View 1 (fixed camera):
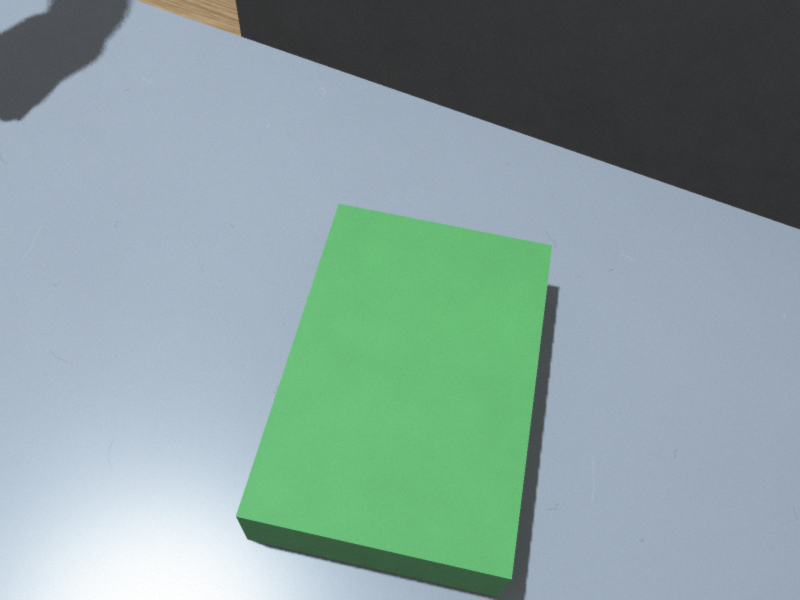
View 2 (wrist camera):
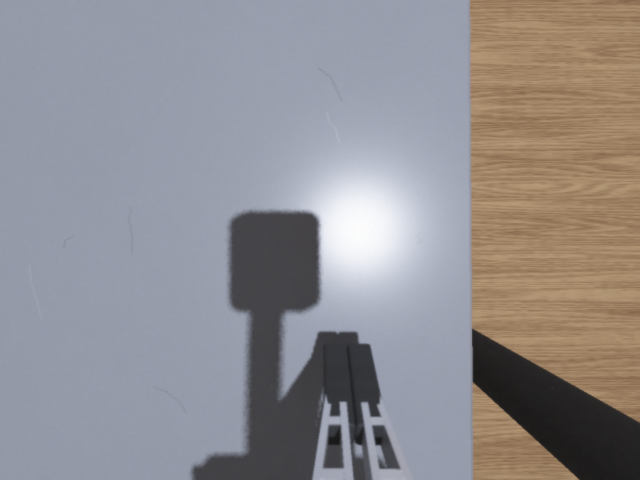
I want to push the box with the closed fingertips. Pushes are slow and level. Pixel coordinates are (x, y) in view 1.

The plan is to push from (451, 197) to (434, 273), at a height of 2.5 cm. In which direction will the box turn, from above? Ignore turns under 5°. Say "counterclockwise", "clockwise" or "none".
none
